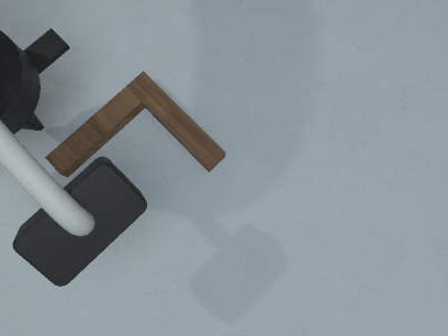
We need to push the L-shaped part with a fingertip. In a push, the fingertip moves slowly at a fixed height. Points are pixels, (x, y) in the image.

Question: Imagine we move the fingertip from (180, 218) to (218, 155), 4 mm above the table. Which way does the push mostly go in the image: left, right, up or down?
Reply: up

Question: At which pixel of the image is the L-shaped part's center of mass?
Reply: (139, 126)

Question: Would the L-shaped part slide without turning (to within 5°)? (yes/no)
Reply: no
